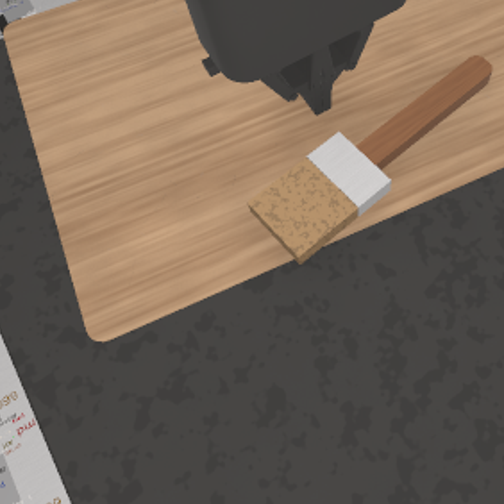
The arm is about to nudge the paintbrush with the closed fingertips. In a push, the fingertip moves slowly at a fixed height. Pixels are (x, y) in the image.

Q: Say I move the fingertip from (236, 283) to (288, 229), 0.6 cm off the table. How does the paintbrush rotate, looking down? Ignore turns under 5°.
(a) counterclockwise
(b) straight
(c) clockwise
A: b
